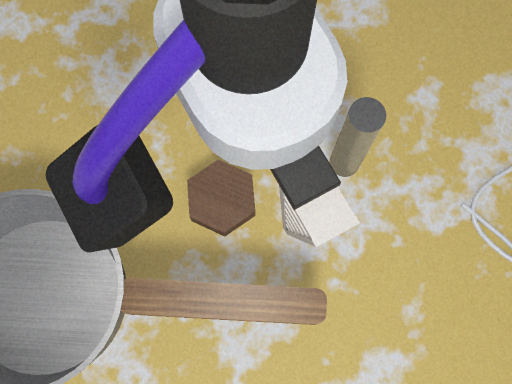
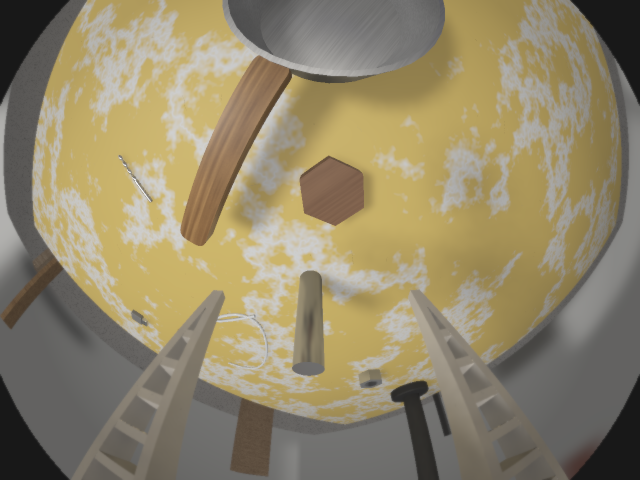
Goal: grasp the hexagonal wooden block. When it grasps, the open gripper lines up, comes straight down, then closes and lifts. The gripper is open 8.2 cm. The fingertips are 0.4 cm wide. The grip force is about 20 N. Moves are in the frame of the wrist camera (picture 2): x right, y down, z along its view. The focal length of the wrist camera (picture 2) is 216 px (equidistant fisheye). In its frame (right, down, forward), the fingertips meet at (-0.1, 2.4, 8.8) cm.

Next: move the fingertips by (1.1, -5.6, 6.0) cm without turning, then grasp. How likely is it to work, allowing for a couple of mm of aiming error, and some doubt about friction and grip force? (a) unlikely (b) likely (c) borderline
a

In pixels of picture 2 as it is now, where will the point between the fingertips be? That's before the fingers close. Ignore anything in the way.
(333, 194)
